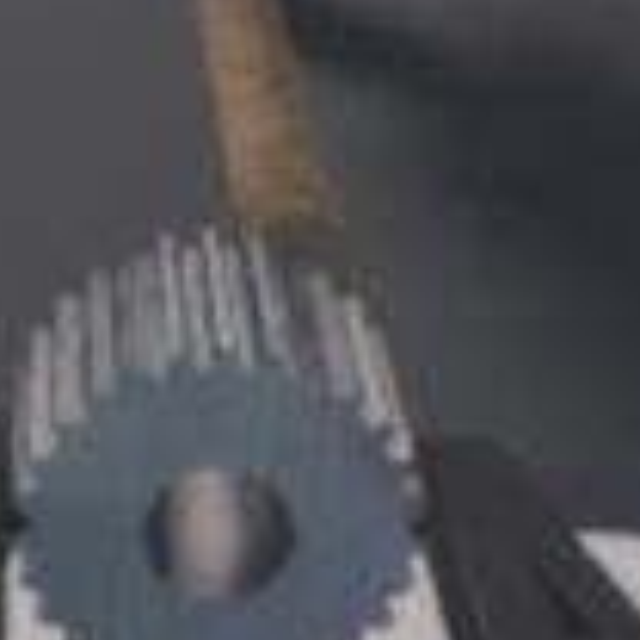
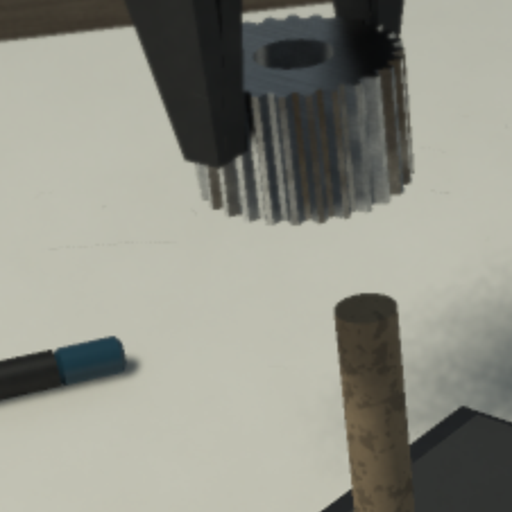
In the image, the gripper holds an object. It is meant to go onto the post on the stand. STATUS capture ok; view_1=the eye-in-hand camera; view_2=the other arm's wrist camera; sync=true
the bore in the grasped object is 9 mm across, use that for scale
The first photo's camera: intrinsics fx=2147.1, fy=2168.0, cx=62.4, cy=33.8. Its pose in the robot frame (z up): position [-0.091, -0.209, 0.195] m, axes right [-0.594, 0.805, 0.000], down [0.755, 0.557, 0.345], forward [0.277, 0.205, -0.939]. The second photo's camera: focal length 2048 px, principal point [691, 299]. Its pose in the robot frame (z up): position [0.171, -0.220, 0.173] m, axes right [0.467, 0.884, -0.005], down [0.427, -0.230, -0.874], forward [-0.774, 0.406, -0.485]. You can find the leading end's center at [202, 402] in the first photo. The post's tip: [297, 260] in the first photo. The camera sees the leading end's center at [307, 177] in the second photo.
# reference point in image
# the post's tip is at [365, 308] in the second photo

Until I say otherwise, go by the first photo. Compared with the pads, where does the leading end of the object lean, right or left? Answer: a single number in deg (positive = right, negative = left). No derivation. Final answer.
0.0
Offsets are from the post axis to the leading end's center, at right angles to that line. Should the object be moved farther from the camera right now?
Yes
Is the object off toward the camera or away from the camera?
toward the camera
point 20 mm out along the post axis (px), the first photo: [328, 395]
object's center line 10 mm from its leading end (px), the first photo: [212, 485]
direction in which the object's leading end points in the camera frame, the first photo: [0.00, -0.34, 0.94]
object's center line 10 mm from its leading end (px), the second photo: [298, 98]
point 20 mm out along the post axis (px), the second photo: [351, 162]
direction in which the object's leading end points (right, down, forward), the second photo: [0.00, 0.87, 0.49]
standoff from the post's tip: 21.5 mm
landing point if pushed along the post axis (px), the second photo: [324, 338]
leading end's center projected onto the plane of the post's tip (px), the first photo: [185, 256]
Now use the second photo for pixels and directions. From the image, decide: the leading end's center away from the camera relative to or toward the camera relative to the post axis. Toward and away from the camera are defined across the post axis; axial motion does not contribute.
toward
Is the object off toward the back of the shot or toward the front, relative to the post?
Toward the front
